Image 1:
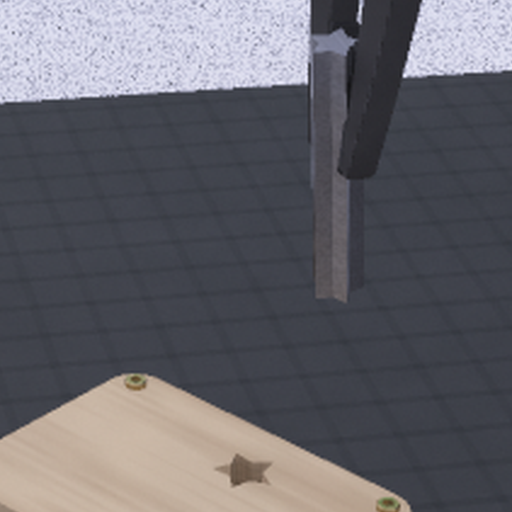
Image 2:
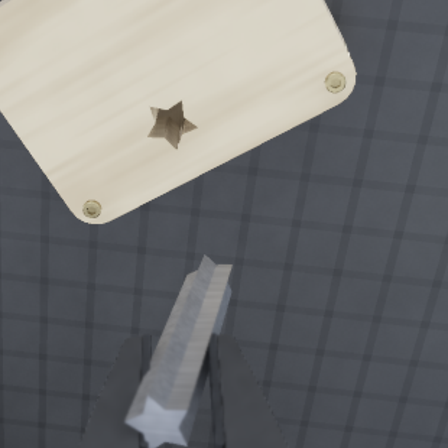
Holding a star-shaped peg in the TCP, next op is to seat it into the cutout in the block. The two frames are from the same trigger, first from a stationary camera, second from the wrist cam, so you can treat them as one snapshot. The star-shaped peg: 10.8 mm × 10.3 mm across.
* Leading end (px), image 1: (336, 288)
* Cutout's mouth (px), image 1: (244, 471)
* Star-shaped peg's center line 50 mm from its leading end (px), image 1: (335, 87)
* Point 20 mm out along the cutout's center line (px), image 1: (249, 390)
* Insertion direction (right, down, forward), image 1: [-0.02, 0.88, 0.47]
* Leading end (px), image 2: (211, 276)
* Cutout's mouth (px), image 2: (170, 124)
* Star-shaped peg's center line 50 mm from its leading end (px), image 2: (171, 391)
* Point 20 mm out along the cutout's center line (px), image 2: (164, 155)
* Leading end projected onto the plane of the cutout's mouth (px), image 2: (216, 208)
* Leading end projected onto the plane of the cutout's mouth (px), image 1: (325, 427)
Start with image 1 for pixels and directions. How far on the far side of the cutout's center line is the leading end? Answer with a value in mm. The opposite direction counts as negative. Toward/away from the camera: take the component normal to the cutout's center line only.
19.9
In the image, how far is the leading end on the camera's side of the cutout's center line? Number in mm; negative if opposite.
-19.9
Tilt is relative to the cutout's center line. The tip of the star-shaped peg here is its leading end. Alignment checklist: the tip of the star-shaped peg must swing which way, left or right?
left
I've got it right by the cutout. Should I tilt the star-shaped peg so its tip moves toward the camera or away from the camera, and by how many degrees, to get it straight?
Tip toward the camera, 9°
